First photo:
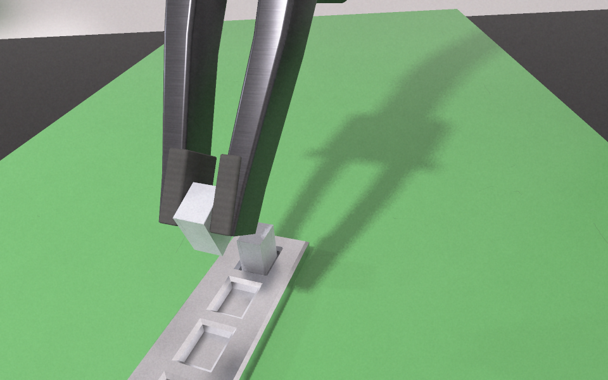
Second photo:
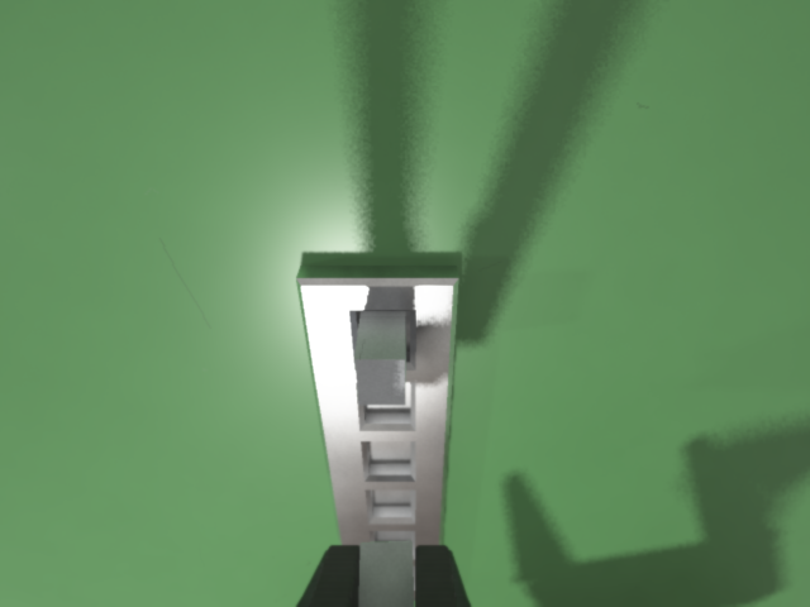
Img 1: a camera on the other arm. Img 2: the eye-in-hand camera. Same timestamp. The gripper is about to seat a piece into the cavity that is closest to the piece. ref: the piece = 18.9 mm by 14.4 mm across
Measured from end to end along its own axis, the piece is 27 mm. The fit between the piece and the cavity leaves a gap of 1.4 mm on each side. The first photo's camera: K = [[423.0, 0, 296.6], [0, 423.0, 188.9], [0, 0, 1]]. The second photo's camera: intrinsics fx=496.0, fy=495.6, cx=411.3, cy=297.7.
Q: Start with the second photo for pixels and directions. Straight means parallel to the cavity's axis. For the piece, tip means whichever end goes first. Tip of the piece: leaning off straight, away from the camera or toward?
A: Toward

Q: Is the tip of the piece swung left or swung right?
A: It's swung left.

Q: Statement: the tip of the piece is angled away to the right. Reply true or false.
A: false

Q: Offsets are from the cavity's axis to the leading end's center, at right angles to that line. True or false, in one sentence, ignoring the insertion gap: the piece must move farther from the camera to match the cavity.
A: False, it must not move farther from the camera.

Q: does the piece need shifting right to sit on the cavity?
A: no
